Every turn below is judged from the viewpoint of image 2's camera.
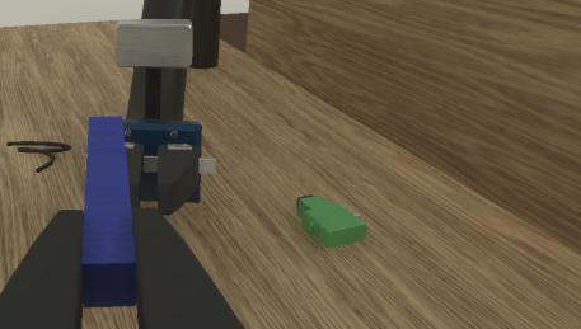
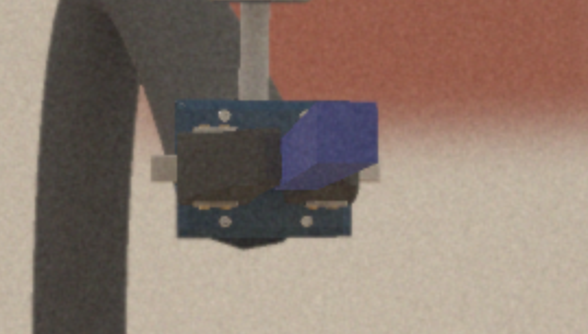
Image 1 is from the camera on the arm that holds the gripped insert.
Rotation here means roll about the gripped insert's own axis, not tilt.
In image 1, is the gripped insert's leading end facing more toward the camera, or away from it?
away
